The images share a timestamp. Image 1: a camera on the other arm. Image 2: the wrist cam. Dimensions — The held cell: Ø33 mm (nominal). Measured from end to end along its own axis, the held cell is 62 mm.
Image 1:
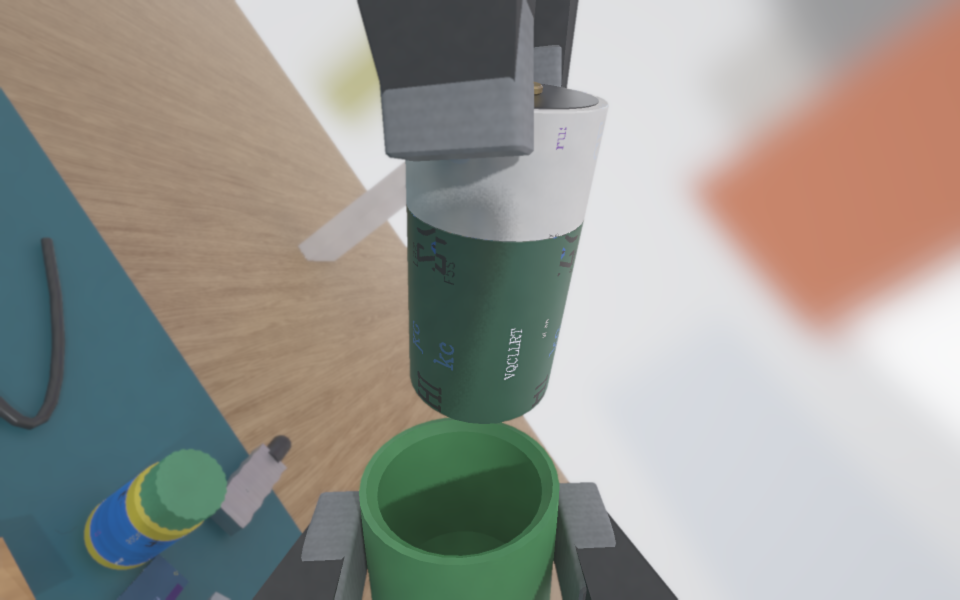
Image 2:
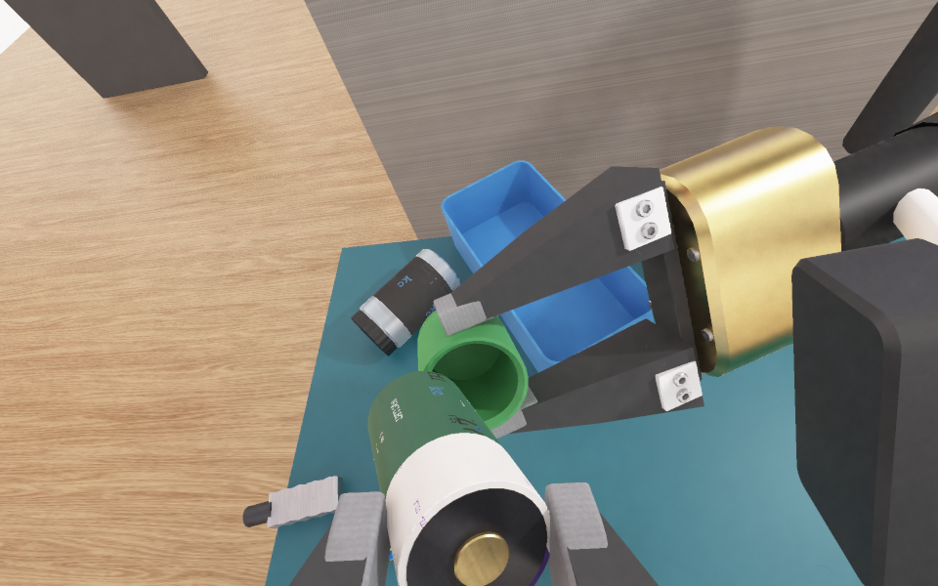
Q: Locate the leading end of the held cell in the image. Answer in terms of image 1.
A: (479, 370)

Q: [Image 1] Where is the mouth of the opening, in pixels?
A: (460, 475)

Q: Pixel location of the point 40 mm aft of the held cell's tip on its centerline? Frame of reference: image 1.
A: (494, 212)

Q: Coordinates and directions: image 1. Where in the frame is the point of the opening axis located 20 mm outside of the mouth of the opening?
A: (458, 390)

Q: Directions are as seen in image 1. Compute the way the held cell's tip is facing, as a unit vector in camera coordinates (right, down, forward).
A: [-0.07, 0.84, 0.54]

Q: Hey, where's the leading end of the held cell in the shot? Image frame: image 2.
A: (418, 417)

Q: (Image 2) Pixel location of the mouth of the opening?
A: (474, 387)

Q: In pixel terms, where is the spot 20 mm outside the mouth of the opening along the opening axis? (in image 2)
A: (483, 420)

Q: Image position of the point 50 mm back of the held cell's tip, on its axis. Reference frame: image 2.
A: (463, 519)

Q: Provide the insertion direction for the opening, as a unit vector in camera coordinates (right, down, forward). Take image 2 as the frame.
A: [-0.13, -0.32, 0.94]

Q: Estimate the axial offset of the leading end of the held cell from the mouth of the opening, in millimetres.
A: 12.6 mm

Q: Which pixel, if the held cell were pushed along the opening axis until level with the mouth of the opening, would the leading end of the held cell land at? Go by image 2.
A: (417, 397)

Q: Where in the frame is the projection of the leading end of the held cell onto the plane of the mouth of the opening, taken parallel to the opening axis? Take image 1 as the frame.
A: (479, 415)

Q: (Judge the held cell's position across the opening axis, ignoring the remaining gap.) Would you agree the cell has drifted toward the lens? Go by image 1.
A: No

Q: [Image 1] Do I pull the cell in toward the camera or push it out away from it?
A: Pull it in toward the camera, 20.4 mm.

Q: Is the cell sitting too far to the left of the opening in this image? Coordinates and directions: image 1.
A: No

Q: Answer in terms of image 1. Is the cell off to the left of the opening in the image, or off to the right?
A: It's off to the right.

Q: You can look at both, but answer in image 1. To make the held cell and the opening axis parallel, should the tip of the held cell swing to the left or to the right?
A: Right

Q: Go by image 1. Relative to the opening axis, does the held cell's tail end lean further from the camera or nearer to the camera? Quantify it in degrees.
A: Nearer, 13 degrees

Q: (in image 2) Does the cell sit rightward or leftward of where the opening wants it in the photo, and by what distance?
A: Leftward, 20.8 mm

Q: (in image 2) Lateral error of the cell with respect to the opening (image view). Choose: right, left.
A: Left
